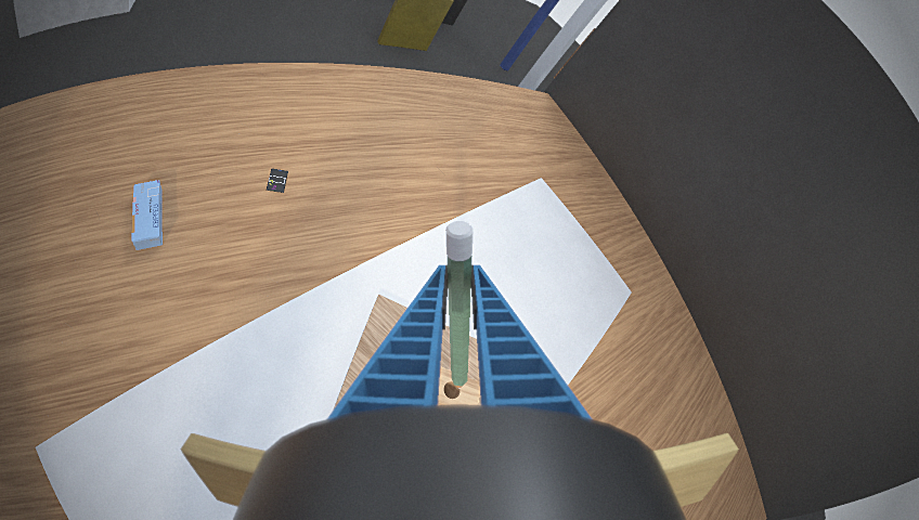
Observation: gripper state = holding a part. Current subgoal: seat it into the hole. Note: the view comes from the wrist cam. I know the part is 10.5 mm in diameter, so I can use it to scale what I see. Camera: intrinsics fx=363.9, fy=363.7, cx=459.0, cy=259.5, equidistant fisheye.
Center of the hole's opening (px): [451, 390]
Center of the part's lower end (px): [459, 388]
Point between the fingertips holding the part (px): [459, 273]
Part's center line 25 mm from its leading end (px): [459, 370]
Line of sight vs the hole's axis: 28°
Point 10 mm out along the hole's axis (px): [458, 387]
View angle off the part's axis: 26°
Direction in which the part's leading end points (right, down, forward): [0.00, 0.72, 0.70]
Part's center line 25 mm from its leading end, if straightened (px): [477, 380]
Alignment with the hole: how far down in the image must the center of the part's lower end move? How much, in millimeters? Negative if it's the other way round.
-0.7
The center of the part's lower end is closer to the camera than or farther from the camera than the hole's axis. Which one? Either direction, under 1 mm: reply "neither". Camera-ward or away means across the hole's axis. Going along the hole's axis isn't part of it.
neither
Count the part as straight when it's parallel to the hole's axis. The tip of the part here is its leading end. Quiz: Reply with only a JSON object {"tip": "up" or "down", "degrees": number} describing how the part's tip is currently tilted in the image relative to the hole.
{"tip": "down", "degrees": 23}
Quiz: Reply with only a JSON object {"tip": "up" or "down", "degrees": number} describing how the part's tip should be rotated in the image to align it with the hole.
{"tip": "up", "degrees": 23}
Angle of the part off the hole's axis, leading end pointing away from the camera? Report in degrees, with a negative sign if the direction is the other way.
+19
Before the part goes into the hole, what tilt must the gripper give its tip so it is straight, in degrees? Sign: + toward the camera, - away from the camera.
+19°
